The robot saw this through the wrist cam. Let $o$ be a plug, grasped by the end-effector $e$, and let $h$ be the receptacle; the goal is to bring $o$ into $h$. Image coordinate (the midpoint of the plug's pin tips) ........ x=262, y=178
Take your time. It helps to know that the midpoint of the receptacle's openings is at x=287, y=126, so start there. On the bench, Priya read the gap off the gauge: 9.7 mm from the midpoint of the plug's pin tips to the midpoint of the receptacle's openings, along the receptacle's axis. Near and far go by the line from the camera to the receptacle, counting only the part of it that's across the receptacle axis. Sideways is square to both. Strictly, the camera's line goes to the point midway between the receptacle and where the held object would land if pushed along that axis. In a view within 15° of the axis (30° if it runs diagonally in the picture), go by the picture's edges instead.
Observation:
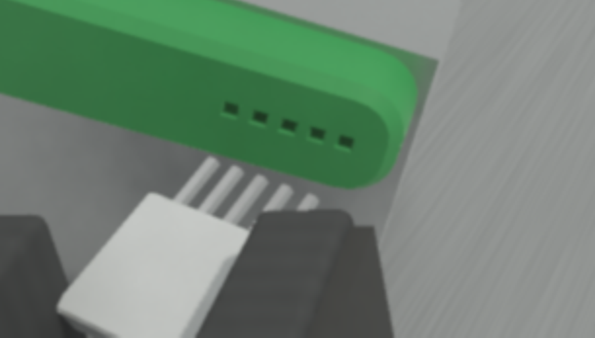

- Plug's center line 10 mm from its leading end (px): x=200, y=260
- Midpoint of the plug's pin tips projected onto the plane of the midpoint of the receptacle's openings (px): x=293, y=123
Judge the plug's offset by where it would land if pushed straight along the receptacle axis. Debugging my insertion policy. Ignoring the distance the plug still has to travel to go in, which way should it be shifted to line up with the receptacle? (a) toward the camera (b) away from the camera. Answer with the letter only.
b
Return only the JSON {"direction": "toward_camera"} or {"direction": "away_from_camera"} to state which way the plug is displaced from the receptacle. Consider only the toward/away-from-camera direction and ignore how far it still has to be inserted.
{"direction": "toward_camera"}
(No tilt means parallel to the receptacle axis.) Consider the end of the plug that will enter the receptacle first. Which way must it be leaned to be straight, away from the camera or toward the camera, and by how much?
Away from the camera, 27°
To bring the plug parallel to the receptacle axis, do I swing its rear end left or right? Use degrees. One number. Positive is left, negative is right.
-9
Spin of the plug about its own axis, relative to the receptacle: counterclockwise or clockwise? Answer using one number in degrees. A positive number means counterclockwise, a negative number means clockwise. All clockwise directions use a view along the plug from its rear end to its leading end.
22
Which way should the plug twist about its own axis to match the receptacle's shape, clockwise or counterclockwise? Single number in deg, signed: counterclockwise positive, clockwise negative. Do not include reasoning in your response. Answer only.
-22
